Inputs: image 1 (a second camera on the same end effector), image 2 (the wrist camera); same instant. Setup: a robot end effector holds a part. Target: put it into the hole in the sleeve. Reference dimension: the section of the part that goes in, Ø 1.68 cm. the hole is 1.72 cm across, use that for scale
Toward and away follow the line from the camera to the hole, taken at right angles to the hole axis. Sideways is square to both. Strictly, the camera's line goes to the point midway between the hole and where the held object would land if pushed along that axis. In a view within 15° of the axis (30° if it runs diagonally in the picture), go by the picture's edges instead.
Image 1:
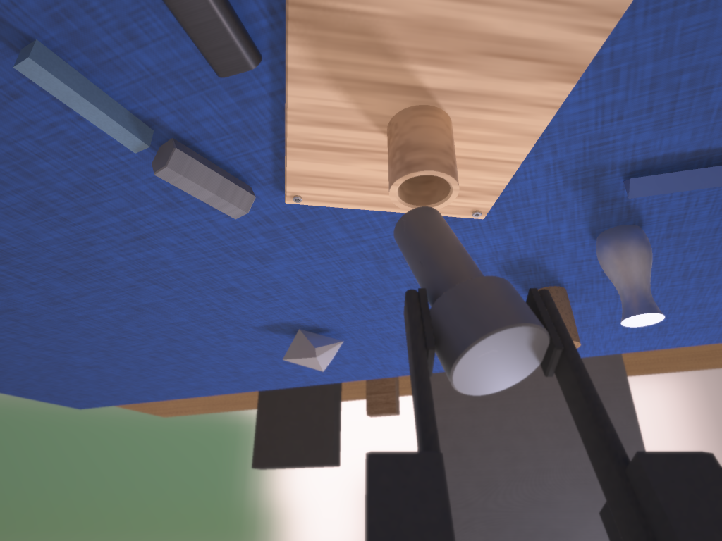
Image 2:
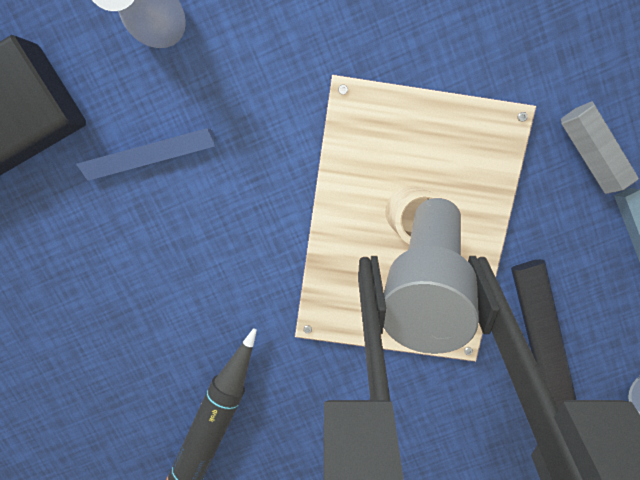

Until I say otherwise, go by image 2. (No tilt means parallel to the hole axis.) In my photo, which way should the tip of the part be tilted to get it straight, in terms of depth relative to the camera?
Toward the camera

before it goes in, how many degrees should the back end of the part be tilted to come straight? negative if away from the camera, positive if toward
-3°

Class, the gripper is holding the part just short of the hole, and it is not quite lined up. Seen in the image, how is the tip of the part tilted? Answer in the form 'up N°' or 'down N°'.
up 27°

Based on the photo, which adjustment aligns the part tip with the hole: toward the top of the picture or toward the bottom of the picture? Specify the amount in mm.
down, 4 mm

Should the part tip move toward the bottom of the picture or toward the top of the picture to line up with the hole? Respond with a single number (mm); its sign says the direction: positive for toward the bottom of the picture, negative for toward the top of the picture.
4

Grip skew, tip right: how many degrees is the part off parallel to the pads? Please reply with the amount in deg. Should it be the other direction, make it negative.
16
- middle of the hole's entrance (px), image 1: (423, 192)
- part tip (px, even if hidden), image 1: (417, 226)
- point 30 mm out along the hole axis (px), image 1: (429, 275)
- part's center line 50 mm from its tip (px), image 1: (487, 341)
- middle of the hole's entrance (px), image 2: (423, 219)
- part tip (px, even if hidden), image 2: (437, 216)
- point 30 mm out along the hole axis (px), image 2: (445, 234)
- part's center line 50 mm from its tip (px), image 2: (429, 303)
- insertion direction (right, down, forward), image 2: [0.00, -0.20, 0.98]
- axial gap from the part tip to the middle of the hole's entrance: 11 mm
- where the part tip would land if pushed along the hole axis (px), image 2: (430, 212)
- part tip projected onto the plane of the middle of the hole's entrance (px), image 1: (415, 198)
